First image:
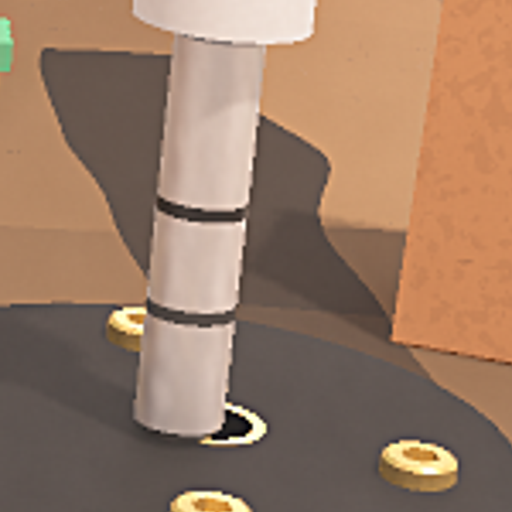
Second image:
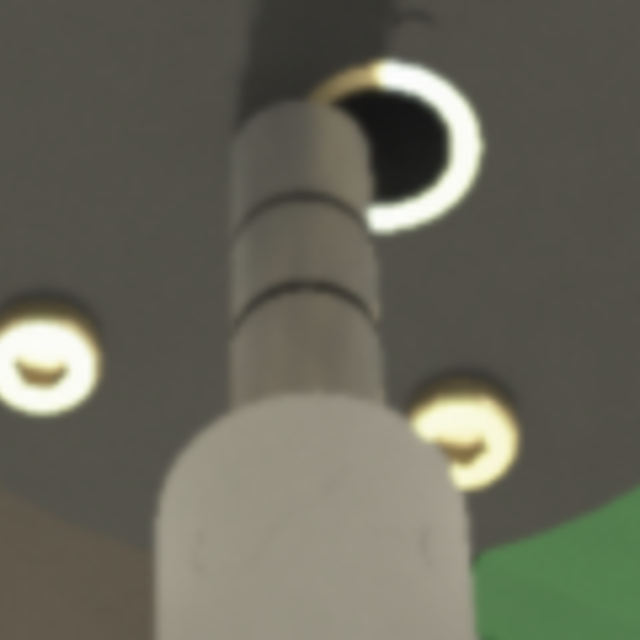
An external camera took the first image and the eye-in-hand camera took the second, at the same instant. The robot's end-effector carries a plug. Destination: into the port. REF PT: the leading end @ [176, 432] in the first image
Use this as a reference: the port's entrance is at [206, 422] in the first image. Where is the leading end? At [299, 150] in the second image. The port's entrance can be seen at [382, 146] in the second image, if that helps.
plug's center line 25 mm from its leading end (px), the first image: [214, 92]
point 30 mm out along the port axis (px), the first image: [258, 21]
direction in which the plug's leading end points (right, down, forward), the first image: [-0.14, 0.93, 0.35]
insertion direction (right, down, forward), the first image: [-0.16, 0.91, 0.38]
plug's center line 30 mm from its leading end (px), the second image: [312, 521]
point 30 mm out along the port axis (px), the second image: [391, 536]
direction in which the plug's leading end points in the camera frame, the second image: [-0.03, -0.50, 0.86]
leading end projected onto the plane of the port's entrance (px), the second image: [299, 148]
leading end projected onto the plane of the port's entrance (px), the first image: [176, 435]
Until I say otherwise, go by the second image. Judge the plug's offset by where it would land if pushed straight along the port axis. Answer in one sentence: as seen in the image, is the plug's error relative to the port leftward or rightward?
Its error is leftward.
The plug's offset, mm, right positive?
-4 mm
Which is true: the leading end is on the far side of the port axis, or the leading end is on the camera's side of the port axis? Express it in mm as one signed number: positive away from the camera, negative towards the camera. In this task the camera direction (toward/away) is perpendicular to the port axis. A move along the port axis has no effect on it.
0
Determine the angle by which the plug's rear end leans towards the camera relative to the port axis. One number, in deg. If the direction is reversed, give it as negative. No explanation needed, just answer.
2
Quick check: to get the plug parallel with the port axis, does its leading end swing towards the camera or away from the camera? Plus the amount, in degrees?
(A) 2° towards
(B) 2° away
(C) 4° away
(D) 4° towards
A
